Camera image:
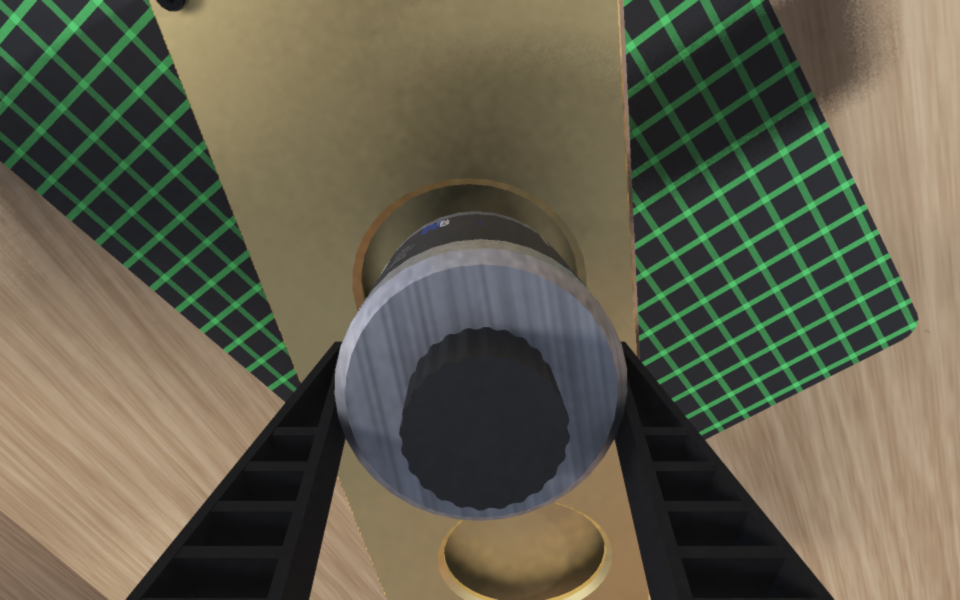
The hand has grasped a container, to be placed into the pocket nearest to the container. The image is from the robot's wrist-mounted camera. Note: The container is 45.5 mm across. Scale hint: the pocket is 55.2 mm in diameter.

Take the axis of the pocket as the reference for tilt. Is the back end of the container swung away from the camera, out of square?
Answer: No
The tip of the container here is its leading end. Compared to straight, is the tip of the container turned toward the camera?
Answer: No
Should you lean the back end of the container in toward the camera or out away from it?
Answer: away
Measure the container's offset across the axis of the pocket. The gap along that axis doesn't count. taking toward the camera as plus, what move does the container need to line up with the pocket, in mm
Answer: -2.1 mm
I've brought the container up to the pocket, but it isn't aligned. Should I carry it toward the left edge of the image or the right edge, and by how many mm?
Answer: The left edge, 1.6 mm
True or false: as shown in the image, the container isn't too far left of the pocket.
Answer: True
